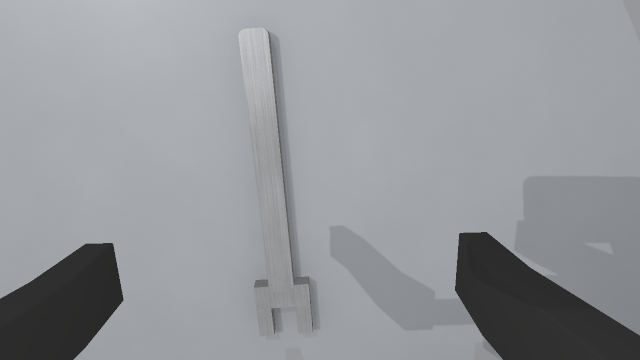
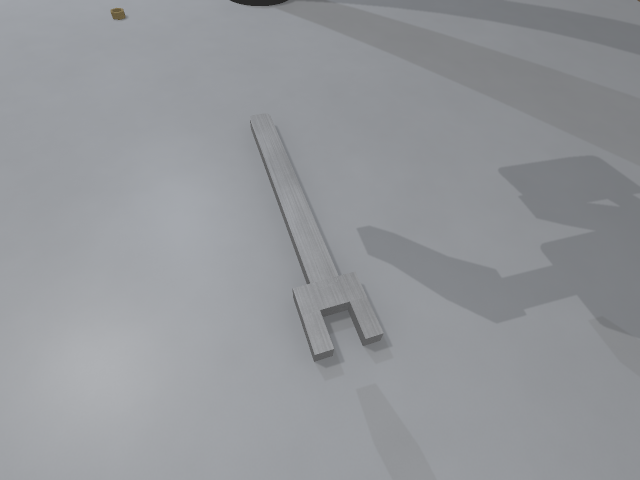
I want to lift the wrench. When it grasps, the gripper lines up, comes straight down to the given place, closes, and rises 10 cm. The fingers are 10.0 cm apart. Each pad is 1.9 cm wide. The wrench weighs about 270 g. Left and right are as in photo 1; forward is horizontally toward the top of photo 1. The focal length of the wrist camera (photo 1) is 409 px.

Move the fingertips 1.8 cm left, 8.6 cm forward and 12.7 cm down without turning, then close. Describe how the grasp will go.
The fingers miss it, and close on air.

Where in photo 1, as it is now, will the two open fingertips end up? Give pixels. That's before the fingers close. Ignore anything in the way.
(173, 9) and (360, 4)
